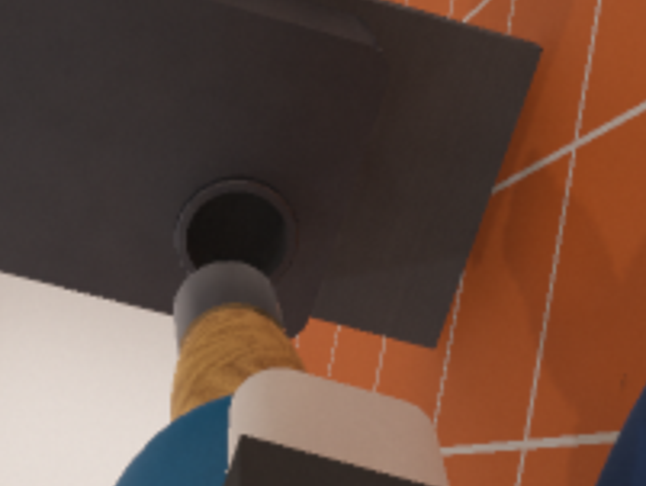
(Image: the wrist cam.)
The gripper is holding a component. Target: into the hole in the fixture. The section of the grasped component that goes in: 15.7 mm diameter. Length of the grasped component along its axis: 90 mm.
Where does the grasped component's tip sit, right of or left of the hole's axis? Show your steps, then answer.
Leading end at [225, 307], hole at [237, 239]
Gap along the axis ≈ 12.2 mm
Pushed straight in, it lands at [223, 275]
Its miss has a component of 16.3 px left
Scale that way ≈ 6.38 px/mm
Offset = 16.3 / 6.38 = 2.6 mm
Answer: left

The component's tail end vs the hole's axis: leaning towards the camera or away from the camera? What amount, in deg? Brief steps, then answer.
If it were straight, the component would be seen about 24° from end-on
It's seen about 26° from end-on
Its tail end leans 26 - 24 = 2° away from the camera, so its leading end points towards the camera
Answer: 2° away

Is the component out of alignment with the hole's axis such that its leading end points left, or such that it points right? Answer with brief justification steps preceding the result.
Leading end at [225, 307]
20 mm back along its center line: [236, 370]
If it were straight, that would be at [229, 368]
The difference has a component of 6.9 px right
At about 7.31 px/mm, that's 6.9 / 7.31 = 0.9 mm
Its tail end leans asin(0.9 / 20) = 3° that way, so its leading end points left
Answer: left

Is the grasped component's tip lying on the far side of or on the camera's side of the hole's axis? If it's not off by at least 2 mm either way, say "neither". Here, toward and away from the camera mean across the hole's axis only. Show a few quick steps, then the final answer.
Leading end at [225, 307], hole at [237, 239]
Gap along the axis ≈ 12.2 mm
Pushed straight in, it lands at [223, 275]
Its miss has a component of 34.7 px away from the camera
Scale that way ≈ 5.94 px/mm
Offset = 34.7 / 5.94 = 5.8 mm
Answer: far side
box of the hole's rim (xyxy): [186, 191, 288, 287]
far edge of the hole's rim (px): [240, 287]
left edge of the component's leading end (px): [176, 313]
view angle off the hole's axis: 22°
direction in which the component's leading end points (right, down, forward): [-0.10, -0.29, 0.95]
